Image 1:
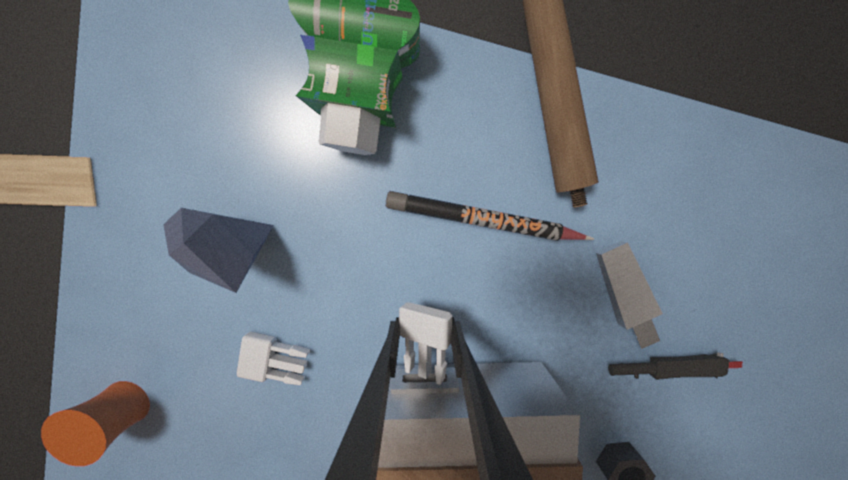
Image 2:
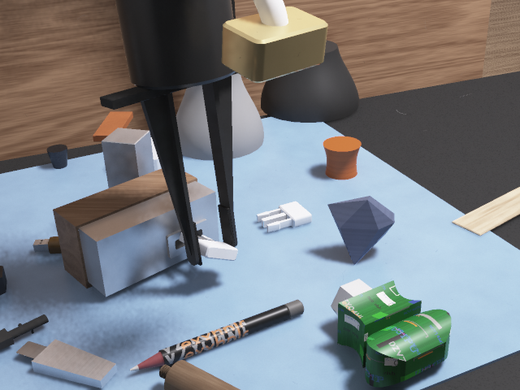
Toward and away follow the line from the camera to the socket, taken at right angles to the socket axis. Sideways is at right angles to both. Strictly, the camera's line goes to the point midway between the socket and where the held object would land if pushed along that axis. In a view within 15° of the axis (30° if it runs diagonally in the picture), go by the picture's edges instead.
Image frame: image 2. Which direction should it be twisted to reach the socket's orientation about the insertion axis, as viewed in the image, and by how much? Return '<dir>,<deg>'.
counterclockwise,28
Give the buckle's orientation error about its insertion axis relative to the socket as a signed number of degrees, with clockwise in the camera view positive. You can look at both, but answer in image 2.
28°
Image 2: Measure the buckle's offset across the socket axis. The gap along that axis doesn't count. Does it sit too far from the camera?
No.
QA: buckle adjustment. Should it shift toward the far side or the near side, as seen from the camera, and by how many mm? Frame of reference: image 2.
Far side, 2.0 mm
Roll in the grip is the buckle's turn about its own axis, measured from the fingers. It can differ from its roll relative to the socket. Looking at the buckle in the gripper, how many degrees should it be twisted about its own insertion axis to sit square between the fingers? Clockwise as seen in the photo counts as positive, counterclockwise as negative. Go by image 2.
-28°
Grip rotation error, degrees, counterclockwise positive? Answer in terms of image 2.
-28°
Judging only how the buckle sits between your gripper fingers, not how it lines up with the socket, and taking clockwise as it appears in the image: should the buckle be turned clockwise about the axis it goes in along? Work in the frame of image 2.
No
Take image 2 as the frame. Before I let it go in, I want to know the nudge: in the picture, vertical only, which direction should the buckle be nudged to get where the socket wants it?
Down
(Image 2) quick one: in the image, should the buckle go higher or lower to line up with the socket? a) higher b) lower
b
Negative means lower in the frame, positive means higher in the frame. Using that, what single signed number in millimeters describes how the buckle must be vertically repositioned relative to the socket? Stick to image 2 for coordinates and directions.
-1.7 mm
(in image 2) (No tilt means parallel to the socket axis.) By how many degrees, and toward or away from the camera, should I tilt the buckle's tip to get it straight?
6 degrees, toward the camera.
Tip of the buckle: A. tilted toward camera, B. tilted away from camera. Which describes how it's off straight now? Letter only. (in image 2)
B
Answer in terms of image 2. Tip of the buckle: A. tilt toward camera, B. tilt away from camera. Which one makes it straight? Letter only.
A
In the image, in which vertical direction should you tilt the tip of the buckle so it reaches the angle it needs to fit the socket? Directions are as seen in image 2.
Up
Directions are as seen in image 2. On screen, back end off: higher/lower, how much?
Higher, 3°
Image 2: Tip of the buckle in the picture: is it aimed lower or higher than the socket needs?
lower
